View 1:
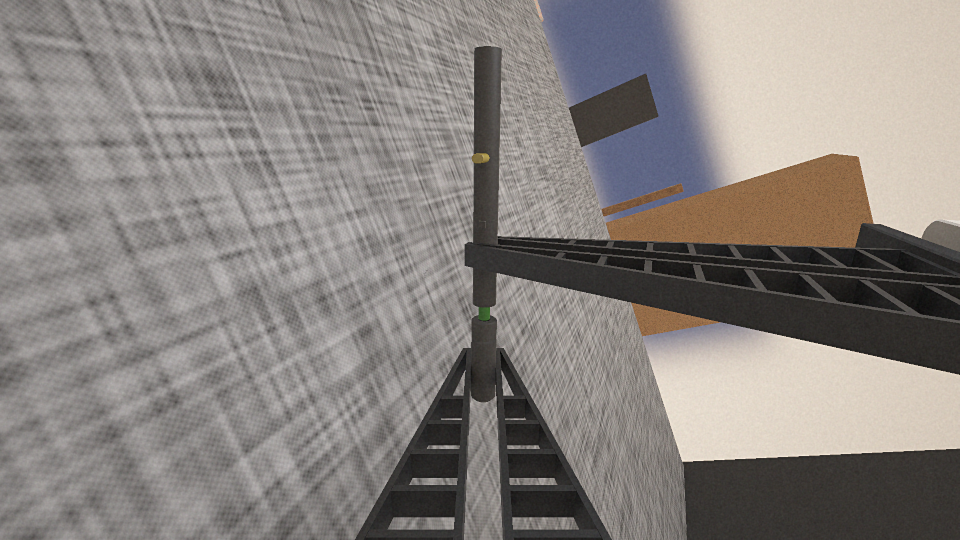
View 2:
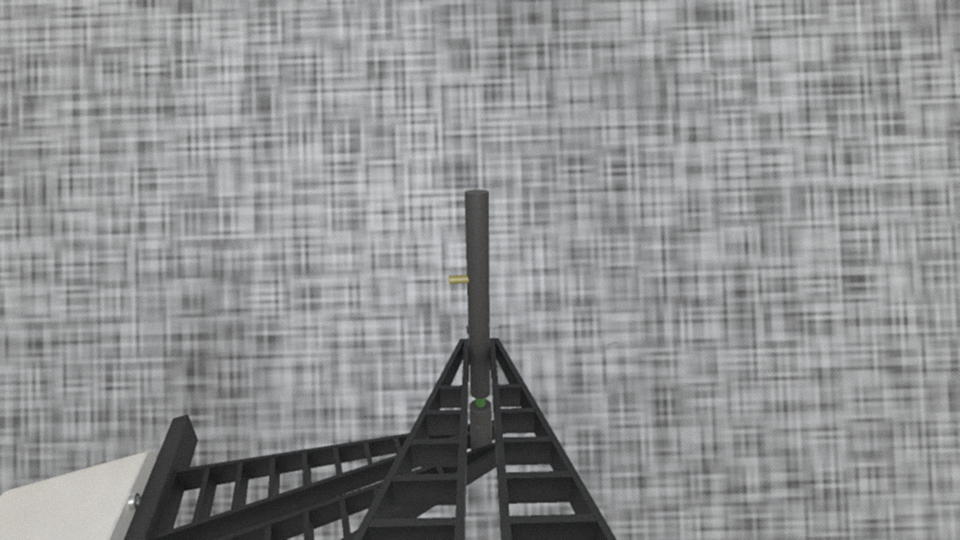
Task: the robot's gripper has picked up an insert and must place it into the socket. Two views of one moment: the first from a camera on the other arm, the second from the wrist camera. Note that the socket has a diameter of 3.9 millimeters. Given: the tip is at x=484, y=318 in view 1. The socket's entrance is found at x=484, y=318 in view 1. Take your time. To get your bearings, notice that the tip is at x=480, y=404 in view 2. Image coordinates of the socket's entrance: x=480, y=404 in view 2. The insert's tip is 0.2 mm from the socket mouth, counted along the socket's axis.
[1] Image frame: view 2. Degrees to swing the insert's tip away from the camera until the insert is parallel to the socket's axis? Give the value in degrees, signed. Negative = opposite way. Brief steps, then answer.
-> Tip at x=480, y=404
50 mm back along its center line: x=478, y=275
If it were straight, that would be at x=478, y=275
The difference has a component of 0.0 px away from the camera
At about 1.13 px/mm, that's 0.0 / 1.13 = 0.0 mm
Its rear end leans asin(0.0 / 50) = 0° that way
Answer: 0
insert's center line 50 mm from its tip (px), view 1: x=486, y=154
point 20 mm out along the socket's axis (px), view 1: x=485, y=257
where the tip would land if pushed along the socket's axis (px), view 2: x=480, y=404
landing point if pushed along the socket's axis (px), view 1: x=484, y=318
